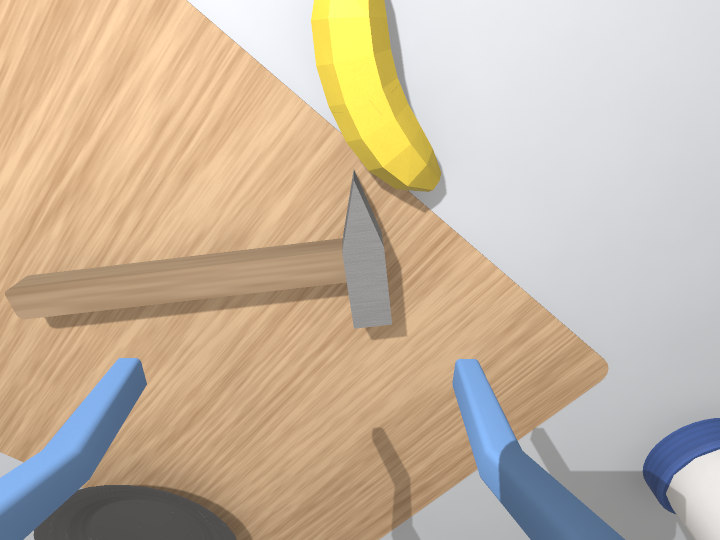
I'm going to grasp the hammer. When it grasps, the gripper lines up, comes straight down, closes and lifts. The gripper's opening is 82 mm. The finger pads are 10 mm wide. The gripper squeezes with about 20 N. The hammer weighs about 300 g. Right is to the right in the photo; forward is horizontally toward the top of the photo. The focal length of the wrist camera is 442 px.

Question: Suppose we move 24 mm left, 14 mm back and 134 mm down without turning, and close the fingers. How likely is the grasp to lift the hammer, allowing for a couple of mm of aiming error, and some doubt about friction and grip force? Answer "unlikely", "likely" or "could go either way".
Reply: unlikely

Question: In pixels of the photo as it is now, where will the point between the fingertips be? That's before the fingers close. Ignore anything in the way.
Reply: (283, 230)

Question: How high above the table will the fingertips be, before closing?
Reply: 9 mm

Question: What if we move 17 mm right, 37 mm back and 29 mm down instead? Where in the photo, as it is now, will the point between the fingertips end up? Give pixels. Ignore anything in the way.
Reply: (362, 398)

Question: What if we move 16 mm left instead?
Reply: (240, 373)

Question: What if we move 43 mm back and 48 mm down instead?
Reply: (318, 376)

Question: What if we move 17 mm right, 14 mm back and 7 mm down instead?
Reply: (364, 392)

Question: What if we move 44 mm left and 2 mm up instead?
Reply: (130, 378)

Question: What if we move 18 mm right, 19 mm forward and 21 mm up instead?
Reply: (373, 368)

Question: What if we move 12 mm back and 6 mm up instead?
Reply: (301, 424)
